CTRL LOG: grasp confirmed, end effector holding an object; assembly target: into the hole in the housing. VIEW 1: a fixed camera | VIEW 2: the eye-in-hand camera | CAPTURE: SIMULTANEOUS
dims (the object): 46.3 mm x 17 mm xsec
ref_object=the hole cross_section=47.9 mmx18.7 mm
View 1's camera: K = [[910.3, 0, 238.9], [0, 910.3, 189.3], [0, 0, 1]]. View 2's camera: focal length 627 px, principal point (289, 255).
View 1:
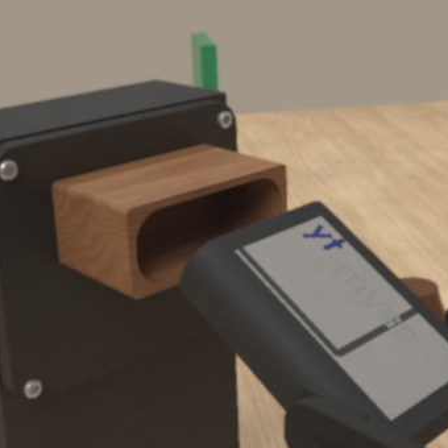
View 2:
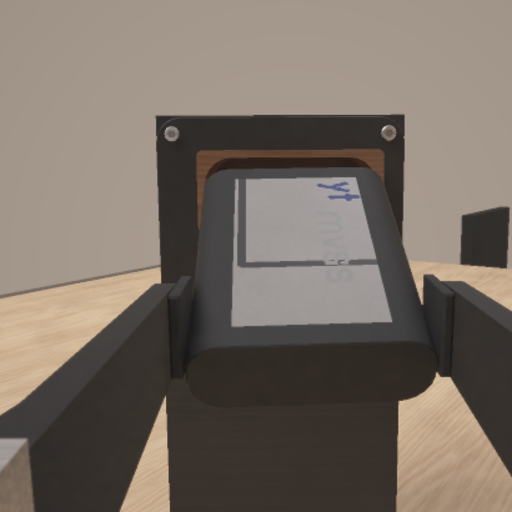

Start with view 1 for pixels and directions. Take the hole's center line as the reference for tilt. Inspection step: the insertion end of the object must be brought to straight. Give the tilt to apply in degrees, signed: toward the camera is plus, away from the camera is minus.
-18°
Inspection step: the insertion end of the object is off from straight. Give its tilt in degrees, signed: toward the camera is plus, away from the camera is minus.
18°
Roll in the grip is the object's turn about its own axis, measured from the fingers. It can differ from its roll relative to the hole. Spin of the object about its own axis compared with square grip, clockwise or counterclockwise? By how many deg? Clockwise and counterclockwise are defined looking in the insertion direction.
Clockwise, 1°
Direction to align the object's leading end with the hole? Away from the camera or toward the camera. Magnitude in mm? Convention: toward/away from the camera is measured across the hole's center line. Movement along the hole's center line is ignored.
Toward, 0.9 mm
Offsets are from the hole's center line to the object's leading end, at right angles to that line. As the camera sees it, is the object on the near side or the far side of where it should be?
the far side
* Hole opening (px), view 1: (214, 228)
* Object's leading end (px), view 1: (254, 243)
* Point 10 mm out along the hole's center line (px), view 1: (240, 237)
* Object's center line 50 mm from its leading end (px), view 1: (400, 398)
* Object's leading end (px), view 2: (294, 196)
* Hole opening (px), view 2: (290, 191)
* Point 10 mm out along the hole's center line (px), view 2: (291, 192)
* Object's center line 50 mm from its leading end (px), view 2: (309, 338)
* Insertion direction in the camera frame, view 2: [-0.01, -0.15, 0.99]
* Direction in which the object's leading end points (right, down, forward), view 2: [-0.05, -0.63, 0.78]
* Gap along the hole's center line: 14.0 mm
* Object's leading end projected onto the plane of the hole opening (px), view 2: (293, 193)
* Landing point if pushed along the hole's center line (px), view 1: (216, 229)
